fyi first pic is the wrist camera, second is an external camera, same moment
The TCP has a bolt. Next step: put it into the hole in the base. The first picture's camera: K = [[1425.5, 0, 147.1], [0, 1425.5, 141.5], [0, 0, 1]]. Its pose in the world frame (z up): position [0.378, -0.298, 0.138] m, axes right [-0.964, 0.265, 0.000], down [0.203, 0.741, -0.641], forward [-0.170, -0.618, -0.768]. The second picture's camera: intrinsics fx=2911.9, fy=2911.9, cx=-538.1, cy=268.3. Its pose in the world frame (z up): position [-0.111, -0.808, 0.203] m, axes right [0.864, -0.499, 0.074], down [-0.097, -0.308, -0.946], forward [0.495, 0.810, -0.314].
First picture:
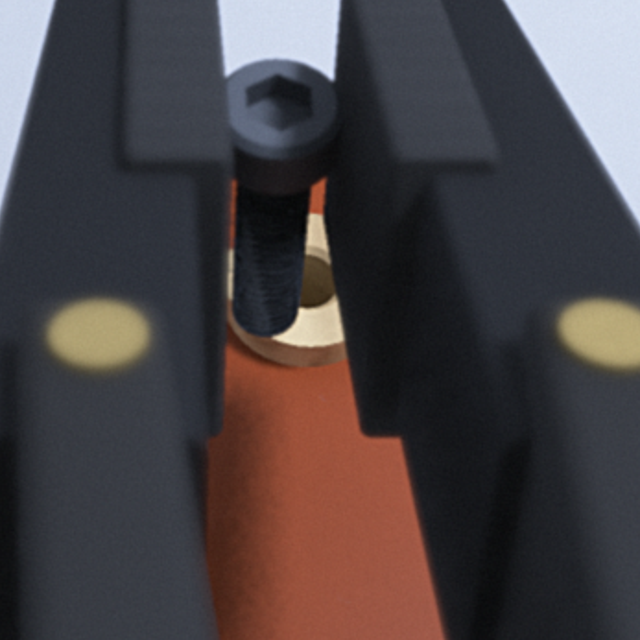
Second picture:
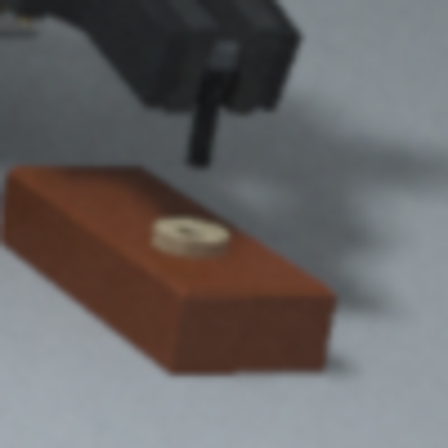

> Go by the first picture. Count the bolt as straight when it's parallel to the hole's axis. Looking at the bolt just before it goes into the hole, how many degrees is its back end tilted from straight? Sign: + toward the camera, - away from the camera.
+2°

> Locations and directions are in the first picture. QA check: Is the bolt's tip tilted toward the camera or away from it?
The tip is tilted 2° away from the camera.

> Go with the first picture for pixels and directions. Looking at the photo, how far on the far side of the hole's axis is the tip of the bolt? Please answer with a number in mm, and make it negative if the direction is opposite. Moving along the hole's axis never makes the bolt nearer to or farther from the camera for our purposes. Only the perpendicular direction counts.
-12

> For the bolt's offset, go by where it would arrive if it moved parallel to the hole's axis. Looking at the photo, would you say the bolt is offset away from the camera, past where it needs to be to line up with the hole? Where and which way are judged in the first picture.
No

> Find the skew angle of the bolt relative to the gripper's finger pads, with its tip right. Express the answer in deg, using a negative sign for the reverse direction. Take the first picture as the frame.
2

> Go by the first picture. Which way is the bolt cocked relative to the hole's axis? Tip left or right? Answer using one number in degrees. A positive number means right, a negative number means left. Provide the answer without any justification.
1

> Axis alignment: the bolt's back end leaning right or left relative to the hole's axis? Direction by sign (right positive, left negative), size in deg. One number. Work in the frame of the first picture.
-1
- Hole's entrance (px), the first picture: (305, 277)
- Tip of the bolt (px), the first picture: (264, 309)
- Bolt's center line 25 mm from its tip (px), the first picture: (277, 128)
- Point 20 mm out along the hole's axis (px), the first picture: (325, 145)
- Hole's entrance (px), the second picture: (191, 230)
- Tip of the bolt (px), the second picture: (197, 166)
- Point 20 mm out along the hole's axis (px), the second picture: (206, 142)
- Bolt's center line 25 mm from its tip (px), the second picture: (215, 56)
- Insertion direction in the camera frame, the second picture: [-0.07, 0.95, 0.31]
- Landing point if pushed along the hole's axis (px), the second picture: (189, 214)
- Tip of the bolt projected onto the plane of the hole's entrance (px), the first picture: (257, 376)
